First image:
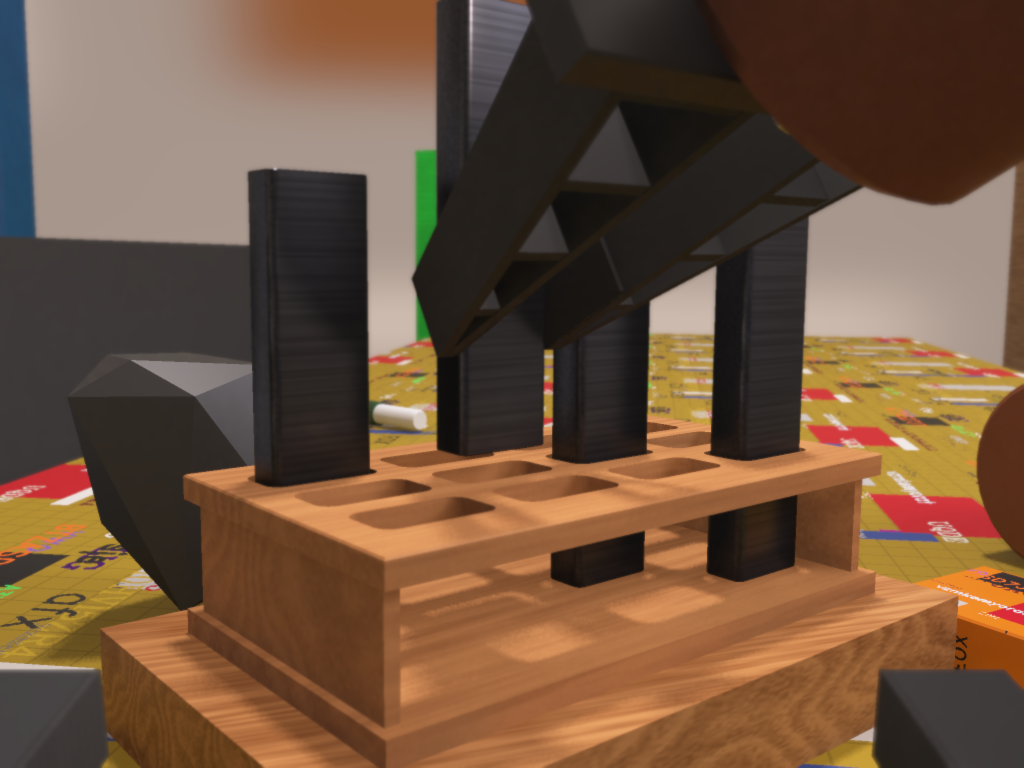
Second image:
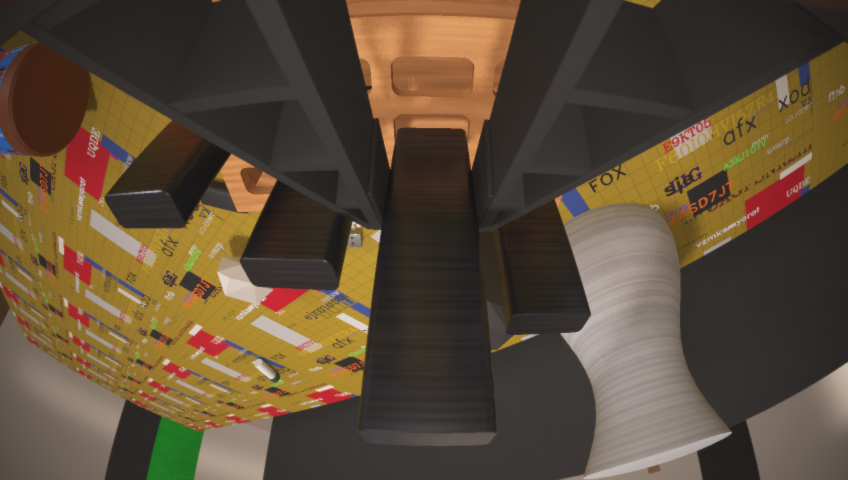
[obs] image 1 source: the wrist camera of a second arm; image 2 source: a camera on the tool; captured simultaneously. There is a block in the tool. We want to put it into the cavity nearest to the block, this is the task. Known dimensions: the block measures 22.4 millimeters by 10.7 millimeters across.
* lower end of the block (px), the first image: (490, 447)
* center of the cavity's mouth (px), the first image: (493, 471)
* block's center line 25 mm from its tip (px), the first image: (491, 328)
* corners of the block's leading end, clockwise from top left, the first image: (432, 449), (515, 438), (547, 445), (463, 457)
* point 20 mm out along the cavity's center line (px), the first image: (493, 376)
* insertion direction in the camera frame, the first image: [-0.01, 0.99, 0.12]
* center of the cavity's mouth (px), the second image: (431, 131)
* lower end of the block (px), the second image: (431, 141)
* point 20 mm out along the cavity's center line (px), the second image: (431, 165)
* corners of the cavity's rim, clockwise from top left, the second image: (392, 113), (470, 114), (467, 149), (394, 148)
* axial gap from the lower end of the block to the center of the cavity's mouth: 0.5 cm
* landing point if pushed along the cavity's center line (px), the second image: (431, 134)
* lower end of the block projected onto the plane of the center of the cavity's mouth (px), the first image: (490, 470)
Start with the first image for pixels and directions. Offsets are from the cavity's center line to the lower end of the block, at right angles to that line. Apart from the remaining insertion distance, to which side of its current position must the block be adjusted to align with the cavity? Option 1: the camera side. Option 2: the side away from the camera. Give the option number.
1
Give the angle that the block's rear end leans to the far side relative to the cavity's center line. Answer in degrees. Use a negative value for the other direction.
0
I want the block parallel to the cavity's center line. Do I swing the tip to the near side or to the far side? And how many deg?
0°
